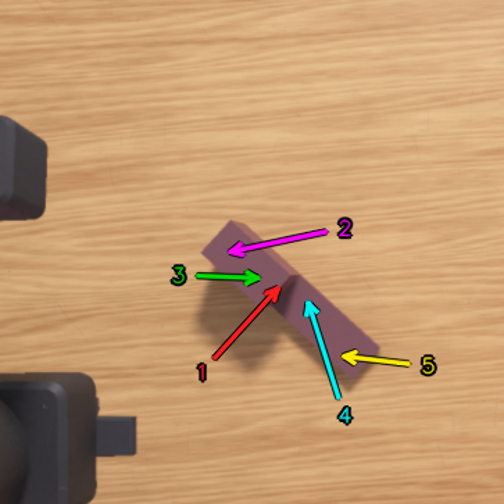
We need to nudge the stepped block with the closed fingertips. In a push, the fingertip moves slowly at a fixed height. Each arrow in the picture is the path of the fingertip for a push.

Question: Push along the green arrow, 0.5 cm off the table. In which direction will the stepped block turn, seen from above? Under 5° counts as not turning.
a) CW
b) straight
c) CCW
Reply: a
